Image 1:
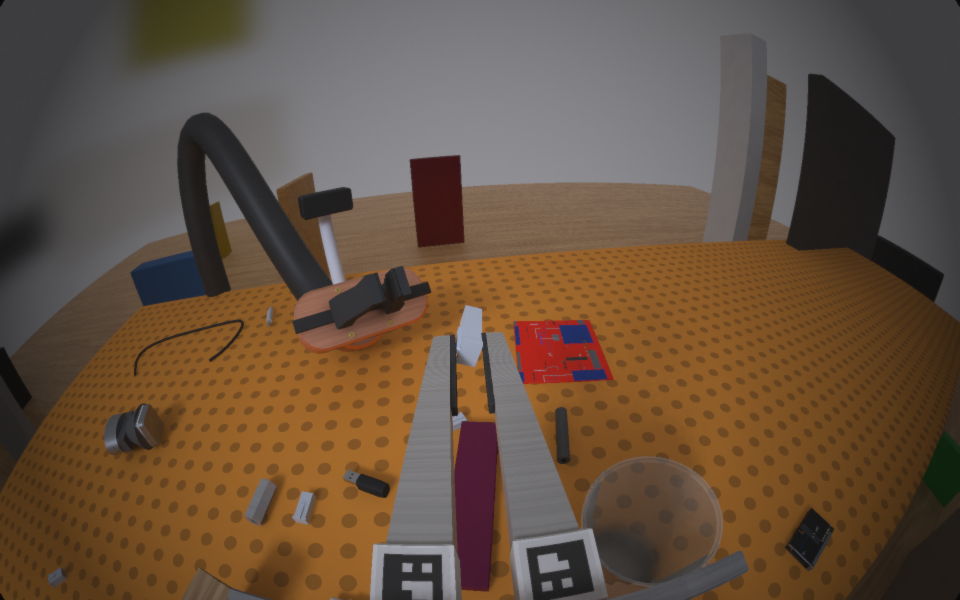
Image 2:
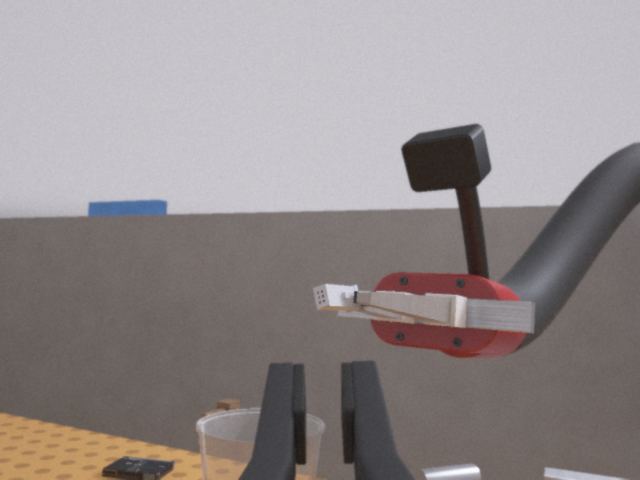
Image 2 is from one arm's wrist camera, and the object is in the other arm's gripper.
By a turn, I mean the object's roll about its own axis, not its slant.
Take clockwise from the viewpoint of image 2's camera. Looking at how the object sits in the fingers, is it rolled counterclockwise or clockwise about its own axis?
Counterclockwise
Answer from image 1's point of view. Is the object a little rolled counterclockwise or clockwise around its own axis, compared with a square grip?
Clockwise
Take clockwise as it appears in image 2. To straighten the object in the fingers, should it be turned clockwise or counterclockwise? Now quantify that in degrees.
17.9° clockwise
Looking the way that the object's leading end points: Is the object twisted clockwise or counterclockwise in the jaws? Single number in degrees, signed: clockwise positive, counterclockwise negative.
17.9
